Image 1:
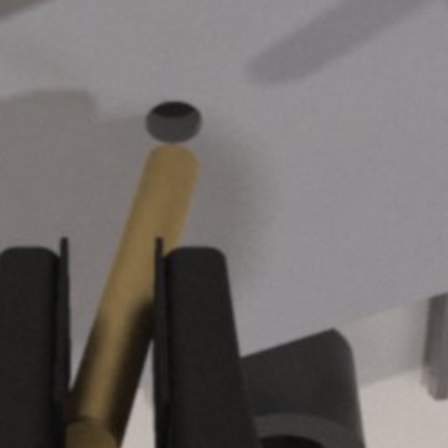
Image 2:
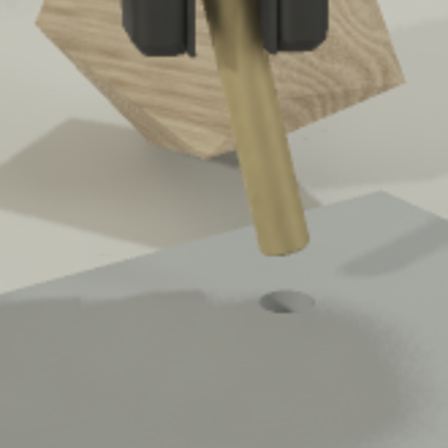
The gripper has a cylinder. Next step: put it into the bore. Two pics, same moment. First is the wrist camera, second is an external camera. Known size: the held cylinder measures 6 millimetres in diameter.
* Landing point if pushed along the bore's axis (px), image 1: x=171, y=122
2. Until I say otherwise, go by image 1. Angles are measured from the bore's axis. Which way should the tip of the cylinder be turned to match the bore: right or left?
Left
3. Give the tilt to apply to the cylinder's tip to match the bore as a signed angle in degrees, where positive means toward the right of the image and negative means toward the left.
-12°
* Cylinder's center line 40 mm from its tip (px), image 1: x=95, y=421
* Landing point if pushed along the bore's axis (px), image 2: x=284, y=301
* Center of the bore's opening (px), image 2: x=286, y=301
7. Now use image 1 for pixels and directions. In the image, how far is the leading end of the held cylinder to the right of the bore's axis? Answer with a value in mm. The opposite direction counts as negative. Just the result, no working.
-0.2
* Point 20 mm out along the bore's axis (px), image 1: x=179, y=252
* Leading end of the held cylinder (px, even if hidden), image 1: x=173, y=163
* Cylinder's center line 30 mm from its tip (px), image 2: x=229, y=3
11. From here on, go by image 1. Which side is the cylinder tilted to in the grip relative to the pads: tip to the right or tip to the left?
Right
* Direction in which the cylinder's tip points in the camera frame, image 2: [0.20, 0.96, 0.19]
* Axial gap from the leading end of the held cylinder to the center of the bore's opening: 6.8 mm
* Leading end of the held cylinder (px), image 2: x=285, y=248
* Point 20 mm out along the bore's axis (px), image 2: x=289, y=142
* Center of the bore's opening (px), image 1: x=173, y=122
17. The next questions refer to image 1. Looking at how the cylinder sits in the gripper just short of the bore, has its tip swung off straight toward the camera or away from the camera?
Its tip has swung 8° away from the camera.
